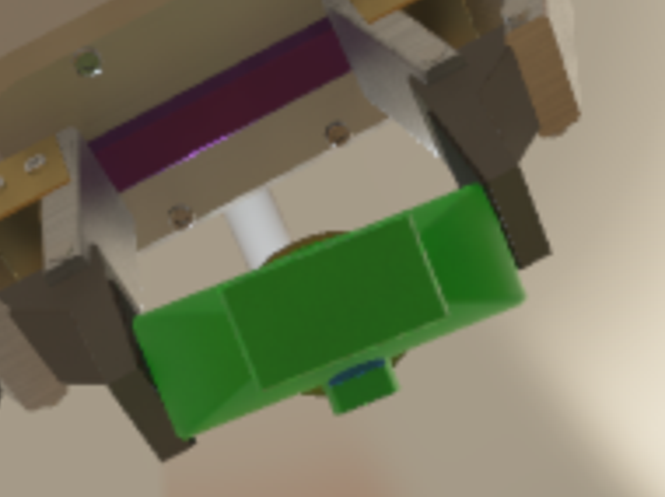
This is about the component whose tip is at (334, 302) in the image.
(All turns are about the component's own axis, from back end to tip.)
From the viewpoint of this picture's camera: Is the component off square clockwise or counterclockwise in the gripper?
Clockwise
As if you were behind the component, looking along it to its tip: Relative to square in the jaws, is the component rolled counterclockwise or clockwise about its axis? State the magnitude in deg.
7° counterclockwise
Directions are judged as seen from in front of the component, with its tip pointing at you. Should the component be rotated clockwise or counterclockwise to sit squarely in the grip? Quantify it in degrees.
7° counterclockwise
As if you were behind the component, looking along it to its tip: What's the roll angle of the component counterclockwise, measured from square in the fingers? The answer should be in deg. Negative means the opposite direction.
+7
